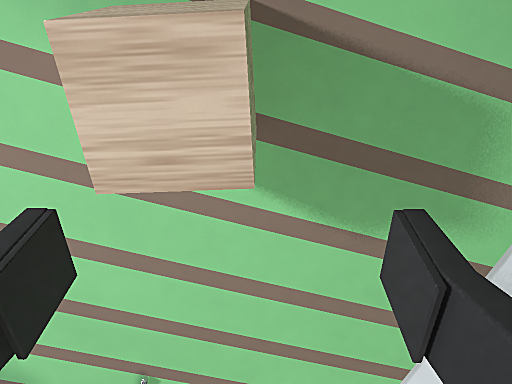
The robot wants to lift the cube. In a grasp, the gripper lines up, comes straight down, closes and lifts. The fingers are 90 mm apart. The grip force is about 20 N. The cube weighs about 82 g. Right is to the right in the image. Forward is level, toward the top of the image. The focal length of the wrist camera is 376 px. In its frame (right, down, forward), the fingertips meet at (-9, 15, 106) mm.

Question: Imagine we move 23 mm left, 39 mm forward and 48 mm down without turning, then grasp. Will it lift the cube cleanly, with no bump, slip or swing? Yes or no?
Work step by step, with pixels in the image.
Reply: Open fingertips: (34, 64) and (296, 63)
Their height above the table: 23 mm
Way in: clear.
The fingers overlap it by 28 mm from their tips.
Width at the pads: 52 mm
Once gripped, the pads press on it head-on.
Weight: about 82 g
Center of mass: (177, 90), 8 mm horizontally from the middle of where it's gripped
The pads can hold that.
Answer: Yes
